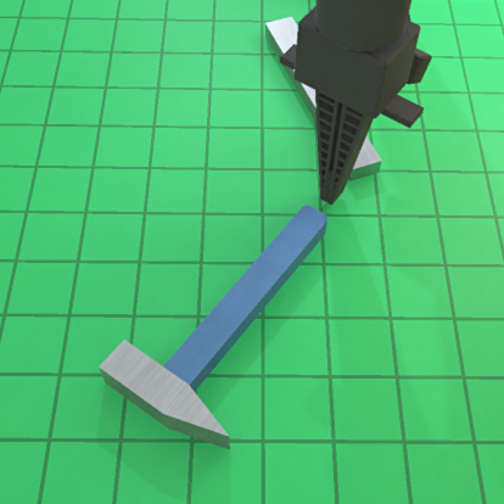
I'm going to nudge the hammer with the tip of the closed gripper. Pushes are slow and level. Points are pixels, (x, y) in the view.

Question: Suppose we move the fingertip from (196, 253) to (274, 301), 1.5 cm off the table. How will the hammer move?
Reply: It slides, and turns clockwise by about 20° (seen from above).
